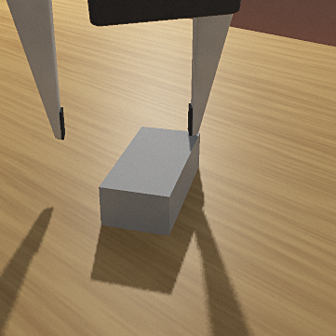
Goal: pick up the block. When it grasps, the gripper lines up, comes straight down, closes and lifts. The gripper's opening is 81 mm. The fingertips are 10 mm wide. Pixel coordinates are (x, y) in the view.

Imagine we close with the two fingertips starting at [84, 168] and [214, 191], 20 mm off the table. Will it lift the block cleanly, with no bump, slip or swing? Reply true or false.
true
